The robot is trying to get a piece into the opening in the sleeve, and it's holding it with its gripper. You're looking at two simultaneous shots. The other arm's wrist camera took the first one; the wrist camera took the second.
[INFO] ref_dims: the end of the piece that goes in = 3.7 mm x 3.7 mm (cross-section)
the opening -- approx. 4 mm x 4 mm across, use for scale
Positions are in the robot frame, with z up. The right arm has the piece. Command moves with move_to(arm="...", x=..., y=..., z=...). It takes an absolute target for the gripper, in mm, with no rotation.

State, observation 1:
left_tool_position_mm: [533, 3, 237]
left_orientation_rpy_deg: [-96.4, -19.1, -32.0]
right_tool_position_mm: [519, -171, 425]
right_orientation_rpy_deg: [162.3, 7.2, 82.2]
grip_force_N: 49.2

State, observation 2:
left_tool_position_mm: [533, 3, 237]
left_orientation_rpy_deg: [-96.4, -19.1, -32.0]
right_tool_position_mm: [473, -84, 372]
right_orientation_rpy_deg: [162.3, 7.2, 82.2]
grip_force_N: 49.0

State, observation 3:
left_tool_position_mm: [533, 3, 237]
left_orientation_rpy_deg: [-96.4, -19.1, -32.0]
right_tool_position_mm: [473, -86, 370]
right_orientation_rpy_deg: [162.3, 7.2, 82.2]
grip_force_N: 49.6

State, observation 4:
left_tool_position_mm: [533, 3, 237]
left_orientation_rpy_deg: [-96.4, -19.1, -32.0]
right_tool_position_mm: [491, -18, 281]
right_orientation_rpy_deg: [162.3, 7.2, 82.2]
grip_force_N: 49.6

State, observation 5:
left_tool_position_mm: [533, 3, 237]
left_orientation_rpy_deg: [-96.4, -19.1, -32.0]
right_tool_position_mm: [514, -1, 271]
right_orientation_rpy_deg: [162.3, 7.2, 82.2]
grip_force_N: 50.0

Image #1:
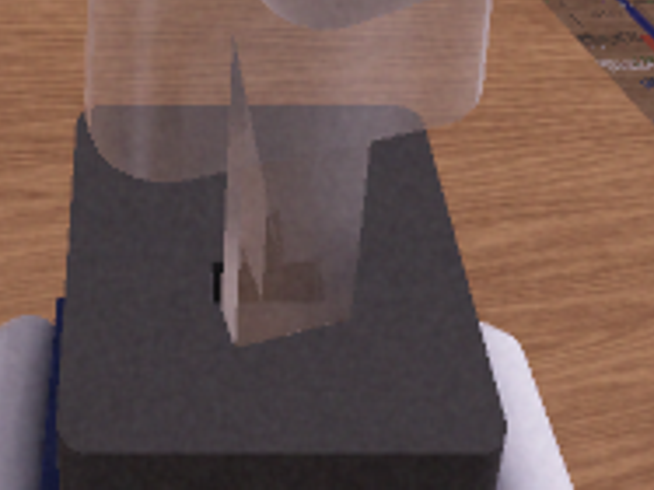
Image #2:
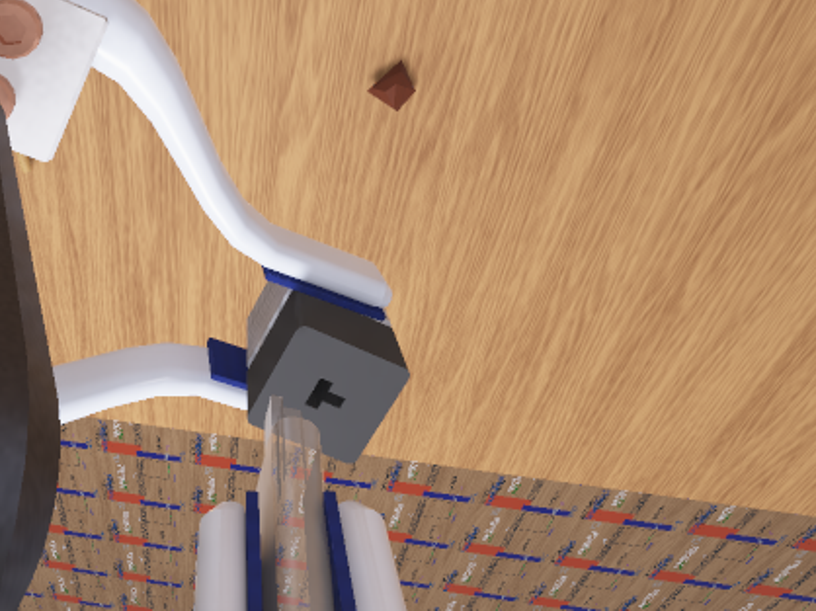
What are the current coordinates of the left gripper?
[533, 3, 237]

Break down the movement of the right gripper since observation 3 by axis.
[41, 85, -99]

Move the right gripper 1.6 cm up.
move_to(arm="right", x=514, y=-1, z=287)
